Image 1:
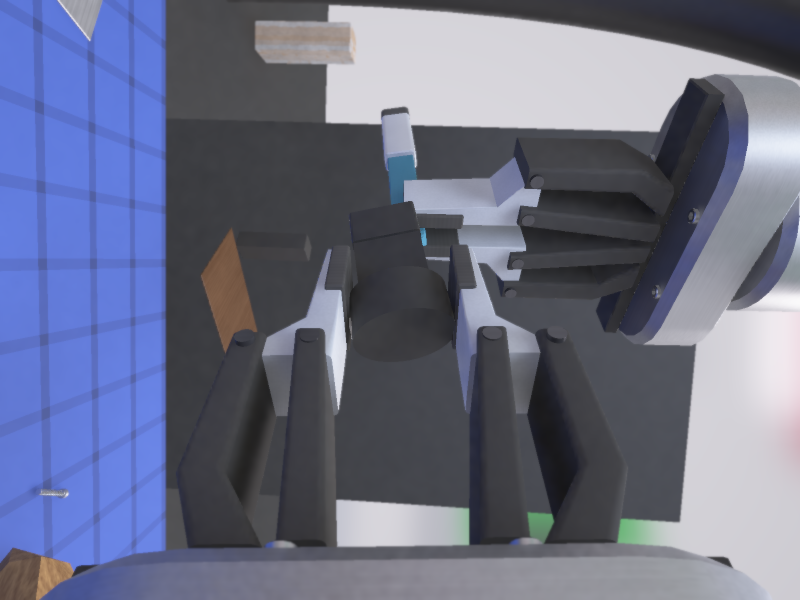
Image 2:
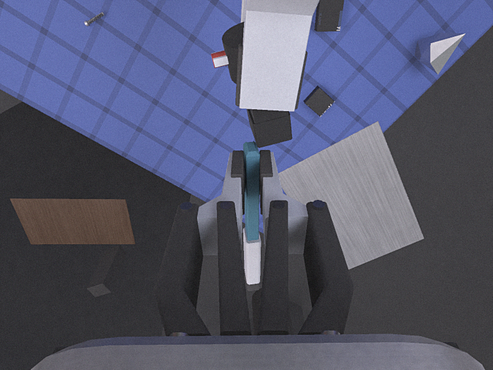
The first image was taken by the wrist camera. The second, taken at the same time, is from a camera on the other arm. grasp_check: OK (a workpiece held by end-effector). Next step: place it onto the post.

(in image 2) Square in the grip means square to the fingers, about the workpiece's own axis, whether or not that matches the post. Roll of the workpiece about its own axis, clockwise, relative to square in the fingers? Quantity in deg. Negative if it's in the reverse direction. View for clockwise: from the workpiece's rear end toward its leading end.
-7
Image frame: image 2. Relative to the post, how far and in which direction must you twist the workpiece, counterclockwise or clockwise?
Twist it 2° clockwise.
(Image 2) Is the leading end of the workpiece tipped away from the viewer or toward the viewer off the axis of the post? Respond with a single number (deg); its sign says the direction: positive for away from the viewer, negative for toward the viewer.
6
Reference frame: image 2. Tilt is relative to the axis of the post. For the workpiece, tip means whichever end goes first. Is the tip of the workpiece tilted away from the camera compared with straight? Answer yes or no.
yes
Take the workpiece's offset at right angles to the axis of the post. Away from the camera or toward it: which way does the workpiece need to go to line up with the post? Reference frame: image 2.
toward
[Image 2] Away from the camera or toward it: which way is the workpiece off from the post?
away
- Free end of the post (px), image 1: (410, 242)
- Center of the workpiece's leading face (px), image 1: (384, 224)
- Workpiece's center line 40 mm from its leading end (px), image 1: (401, 317)
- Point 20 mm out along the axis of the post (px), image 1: (414, 277)
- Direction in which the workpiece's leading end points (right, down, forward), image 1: [-0.15, -0.78, 0.61]
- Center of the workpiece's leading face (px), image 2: (270, 131)
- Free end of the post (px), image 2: (251, 146)
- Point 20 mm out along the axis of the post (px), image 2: (250, 107)
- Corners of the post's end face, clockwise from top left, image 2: (244, 141), (254, 140), (258, 151), (247, 152)
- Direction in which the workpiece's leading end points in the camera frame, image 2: [0.17, 0.69, 0.71]
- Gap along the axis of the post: 3 mm
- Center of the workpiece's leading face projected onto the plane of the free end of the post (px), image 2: (269, 135)
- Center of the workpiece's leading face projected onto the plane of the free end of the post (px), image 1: (384, 220)
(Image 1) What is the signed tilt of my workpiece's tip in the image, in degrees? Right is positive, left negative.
-5°
